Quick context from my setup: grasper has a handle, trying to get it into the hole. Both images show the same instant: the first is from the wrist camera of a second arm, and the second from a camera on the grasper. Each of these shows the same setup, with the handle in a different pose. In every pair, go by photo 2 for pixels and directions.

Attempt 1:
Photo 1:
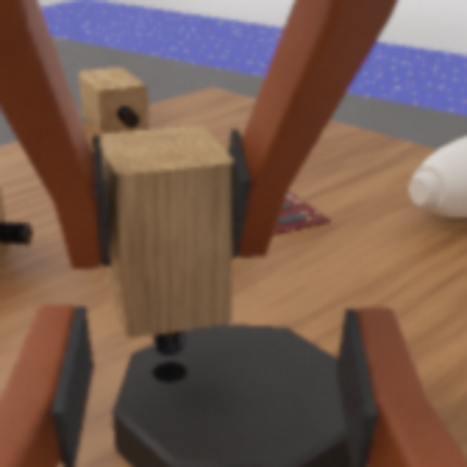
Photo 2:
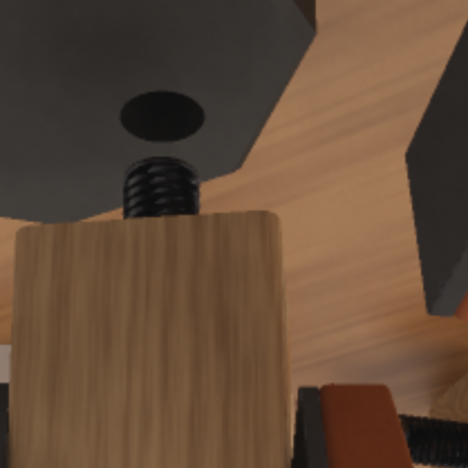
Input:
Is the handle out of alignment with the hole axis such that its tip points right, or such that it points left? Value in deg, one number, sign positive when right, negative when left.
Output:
0
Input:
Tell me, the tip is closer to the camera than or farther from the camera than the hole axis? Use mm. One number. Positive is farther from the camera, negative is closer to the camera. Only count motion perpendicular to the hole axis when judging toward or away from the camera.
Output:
0.0
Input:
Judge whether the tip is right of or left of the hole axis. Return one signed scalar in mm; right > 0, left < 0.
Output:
0.0
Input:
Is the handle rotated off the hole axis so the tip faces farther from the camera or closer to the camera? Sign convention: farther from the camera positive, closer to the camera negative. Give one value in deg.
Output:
0
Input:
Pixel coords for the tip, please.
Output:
(161, 177)

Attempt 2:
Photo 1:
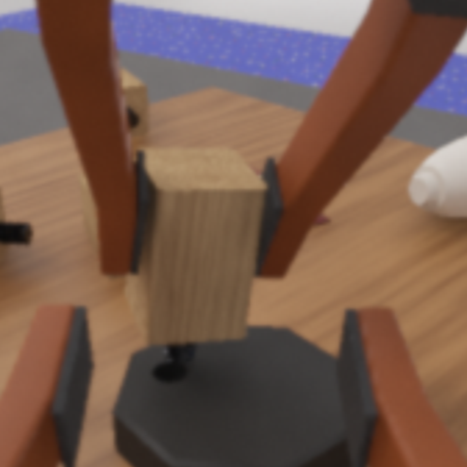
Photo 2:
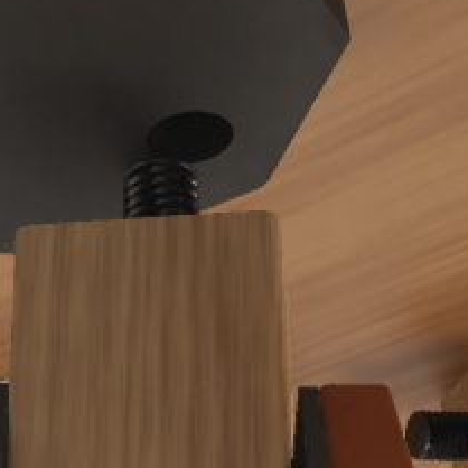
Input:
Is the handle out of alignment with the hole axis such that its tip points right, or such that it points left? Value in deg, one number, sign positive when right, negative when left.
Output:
6
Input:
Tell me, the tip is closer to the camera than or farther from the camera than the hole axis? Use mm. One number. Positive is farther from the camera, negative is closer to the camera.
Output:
5.3
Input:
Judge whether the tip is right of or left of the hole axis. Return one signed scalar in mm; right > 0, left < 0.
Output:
-4.1
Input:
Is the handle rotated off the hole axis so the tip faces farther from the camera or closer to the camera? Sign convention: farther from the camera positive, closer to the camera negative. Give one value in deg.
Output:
1
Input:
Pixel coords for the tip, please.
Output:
(161, 177)

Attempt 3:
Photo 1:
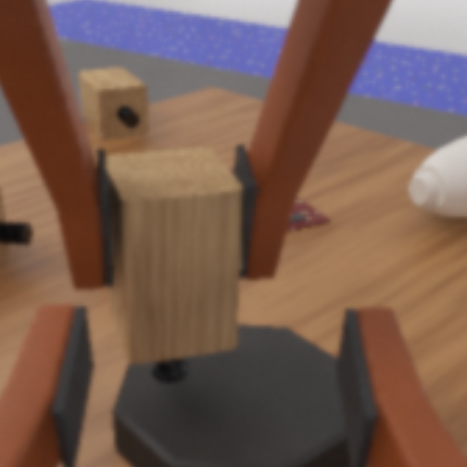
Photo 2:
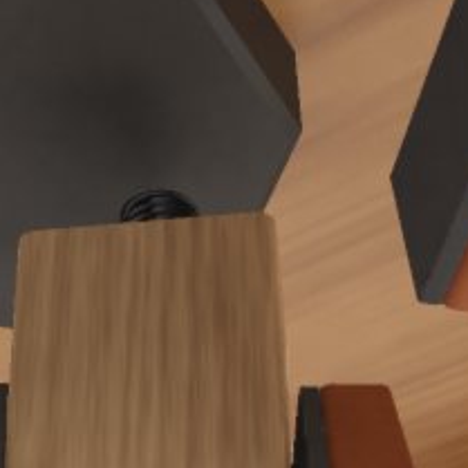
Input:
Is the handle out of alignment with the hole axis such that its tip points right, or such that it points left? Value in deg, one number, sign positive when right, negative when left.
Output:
1
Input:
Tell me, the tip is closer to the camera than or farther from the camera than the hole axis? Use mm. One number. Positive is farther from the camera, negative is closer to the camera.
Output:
-7.1
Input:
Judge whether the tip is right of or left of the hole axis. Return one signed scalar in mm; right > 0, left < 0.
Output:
0.2
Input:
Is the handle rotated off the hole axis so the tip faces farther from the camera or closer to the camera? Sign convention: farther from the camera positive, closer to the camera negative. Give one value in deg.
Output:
1
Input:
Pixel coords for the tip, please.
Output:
(161, 214)

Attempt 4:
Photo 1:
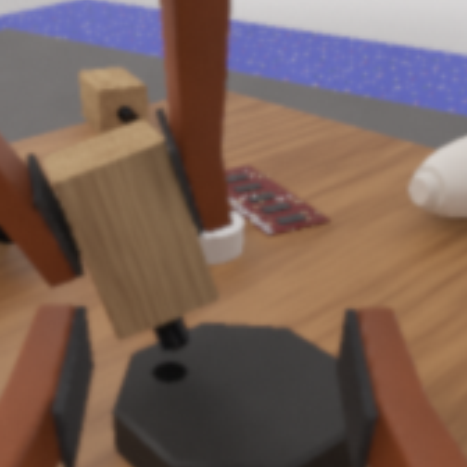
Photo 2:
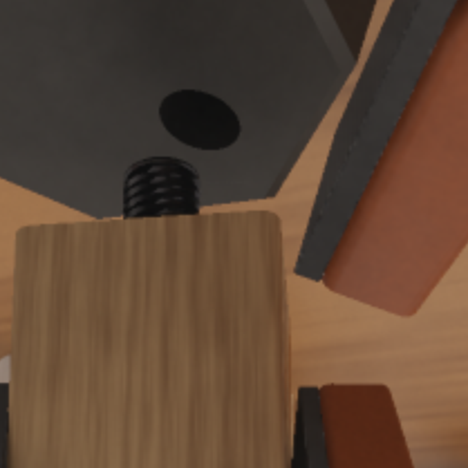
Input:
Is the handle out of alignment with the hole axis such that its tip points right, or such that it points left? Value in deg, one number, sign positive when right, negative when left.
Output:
-17
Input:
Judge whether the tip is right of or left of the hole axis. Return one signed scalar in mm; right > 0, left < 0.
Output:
-2.0
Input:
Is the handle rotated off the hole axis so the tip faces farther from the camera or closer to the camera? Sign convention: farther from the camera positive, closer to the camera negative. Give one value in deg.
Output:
-2
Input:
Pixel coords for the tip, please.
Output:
(161, 177)

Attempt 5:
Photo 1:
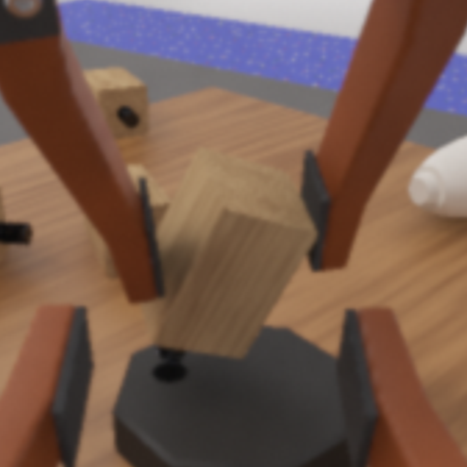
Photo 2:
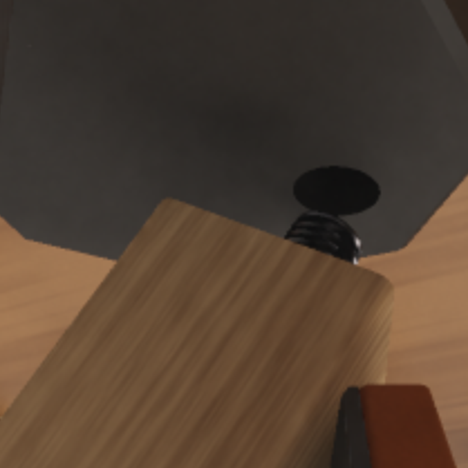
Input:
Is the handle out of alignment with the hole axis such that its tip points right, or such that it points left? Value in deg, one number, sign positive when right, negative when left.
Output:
22
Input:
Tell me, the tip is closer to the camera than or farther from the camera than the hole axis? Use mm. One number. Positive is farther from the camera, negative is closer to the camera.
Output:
4.8
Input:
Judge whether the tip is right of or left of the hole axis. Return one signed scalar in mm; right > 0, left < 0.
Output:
-0.5
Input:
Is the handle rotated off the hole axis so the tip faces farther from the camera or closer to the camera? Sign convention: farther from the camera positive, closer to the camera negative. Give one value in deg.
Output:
11
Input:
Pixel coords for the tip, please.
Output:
(328, 238)
